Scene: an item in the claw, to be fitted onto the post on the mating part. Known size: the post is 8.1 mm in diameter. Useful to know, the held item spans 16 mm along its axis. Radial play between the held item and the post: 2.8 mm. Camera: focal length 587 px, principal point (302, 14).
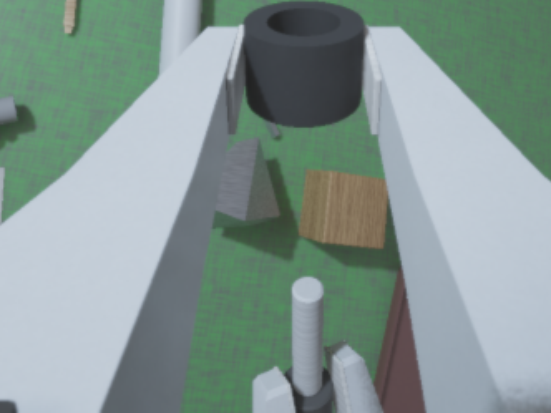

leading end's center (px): (303, 97)
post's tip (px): (307, 287)
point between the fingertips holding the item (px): (303, 49)
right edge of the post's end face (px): (321, 287)
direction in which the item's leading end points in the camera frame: [0.00, 0.93, 0.37]
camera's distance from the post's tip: 16.4 cm
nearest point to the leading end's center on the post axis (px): (309, 68)
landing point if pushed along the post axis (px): (303, 329)
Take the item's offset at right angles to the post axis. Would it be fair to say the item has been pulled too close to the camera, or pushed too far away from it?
pulled
